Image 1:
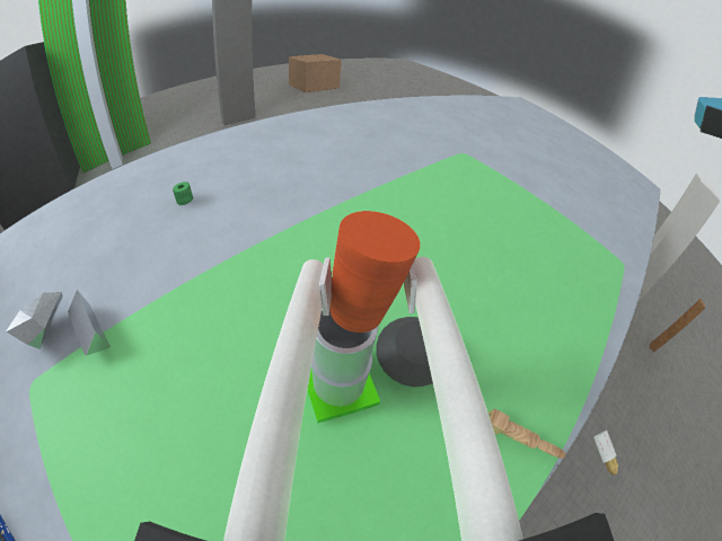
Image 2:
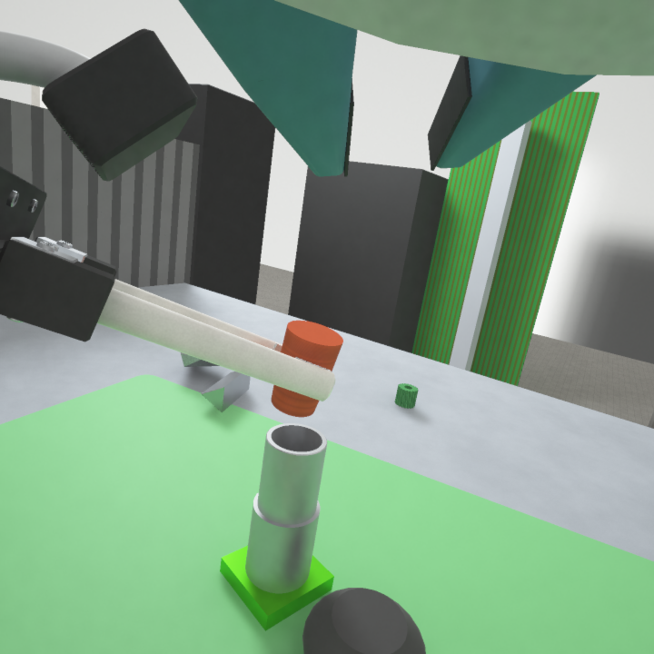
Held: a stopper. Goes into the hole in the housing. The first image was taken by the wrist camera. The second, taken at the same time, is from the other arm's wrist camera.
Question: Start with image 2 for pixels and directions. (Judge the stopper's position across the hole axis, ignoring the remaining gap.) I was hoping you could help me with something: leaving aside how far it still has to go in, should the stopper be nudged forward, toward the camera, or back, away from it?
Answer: back
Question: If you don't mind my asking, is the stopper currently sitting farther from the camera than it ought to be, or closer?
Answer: closer
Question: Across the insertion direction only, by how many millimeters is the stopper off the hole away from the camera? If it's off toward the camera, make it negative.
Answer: -5.2 mm
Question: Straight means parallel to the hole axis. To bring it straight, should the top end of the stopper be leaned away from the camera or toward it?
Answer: Lean it 4 degrees away from the camera.
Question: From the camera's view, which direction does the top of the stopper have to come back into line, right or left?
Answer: Left
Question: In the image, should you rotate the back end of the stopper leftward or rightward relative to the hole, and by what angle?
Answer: Leftward, 8°
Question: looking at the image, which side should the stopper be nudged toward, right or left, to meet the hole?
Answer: right
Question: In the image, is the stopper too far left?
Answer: Yes
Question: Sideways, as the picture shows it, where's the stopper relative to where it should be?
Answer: Too far left
